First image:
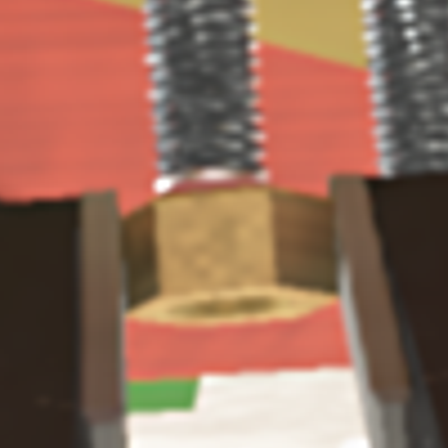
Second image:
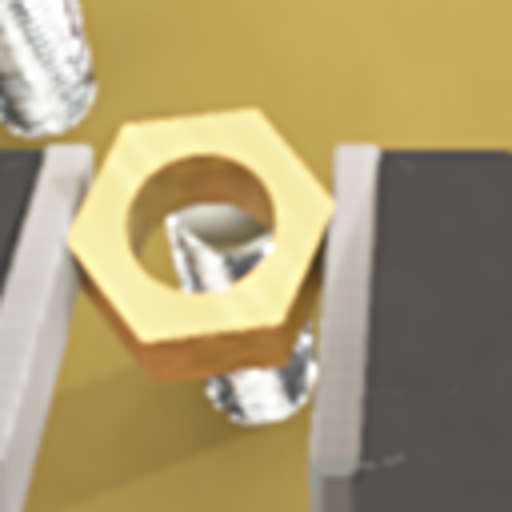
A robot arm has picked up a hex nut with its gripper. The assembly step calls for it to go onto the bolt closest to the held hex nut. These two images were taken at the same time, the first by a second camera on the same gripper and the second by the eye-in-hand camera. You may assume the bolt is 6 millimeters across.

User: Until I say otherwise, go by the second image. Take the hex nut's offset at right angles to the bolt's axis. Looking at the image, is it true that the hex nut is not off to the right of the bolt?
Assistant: Yes

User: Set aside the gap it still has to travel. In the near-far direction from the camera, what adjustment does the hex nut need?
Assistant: Move it farther from the camera.
